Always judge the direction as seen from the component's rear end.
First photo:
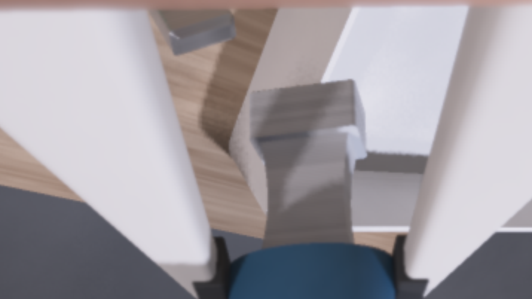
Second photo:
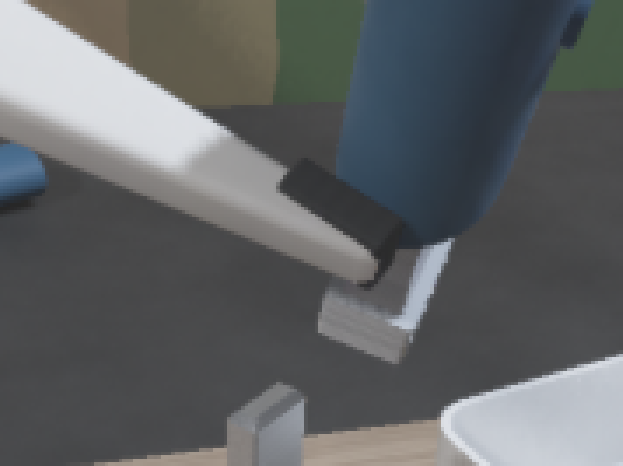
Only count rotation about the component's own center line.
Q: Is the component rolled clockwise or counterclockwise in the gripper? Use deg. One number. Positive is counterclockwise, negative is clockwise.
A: 12

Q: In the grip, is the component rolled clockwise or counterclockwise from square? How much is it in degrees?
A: counterclockwise, 12°
